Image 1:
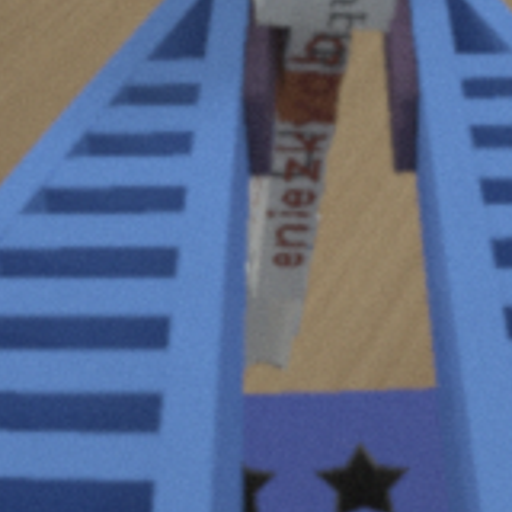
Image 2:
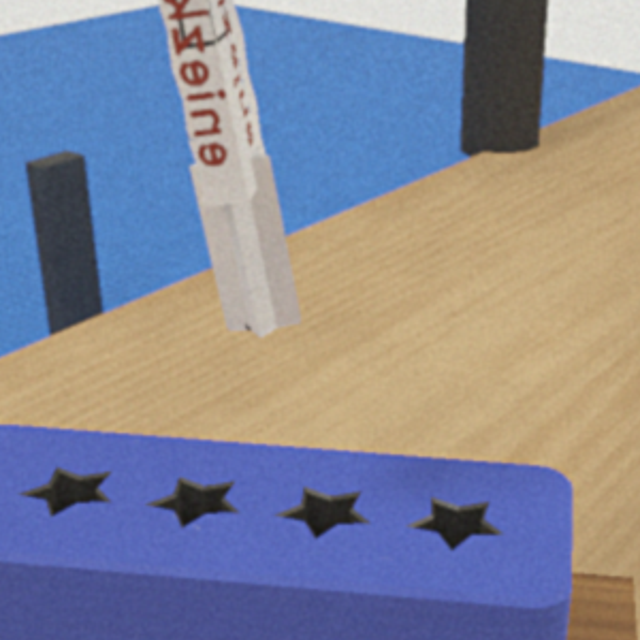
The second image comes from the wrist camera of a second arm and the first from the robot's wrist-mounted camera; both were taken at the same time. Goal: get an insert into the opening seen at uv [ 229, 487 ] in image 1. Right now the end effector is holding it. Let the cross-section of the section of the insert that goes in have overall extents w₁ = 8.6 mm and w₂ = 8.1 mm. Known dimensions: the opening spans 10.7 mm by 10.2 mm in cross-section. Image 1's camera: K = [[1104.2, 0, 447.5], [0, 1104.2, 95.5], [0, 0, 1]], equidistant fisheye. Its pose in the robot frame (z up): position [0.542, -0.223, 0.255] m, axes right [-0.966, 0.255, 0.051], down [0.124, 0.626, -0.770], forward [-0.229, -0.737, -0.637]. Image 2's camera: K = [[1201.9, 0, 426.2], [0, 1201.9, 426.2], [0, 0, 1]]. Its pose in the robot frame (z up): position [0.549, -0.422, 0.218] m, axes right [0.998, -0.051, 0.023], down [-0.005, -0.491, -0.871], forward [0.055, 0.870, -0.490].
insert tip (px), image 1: (259, 344)
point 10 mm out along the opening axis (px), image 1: (221, 444)
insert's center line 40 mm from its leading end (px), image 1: (304, 50)
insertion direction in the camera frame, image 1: [-0.05, 0.77, 0.64]
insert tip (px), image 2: (266, 322)
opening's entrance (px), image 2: (325, 510)
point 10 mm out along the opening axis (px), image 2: (323, 441)
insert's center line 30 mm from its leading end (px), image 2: (209, 52)
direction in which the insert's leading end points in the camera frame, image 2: [0.13, 0.88, 0.46]
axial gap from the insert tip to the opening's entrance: 2.6 cm
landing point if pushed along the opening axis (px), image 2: (275, 516)
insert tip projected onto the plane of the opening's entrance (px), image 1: (276, 470)
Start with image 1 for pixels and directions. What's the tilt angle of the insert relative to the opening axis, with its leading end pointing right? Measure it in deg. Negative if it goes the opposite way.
-8.9
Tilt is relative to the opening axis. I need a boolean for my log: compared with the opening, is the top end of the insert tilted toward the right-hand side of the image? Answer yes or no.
yes
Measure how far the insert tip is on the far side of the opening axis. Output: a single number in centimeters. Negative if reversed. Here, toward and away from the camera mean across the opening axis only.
+0.1
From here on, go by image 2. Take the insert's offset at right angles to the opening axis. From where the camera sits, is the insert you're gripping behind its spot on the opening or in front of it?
In front
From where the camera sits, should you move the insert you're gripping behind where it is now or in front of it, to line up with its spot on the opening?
Behind
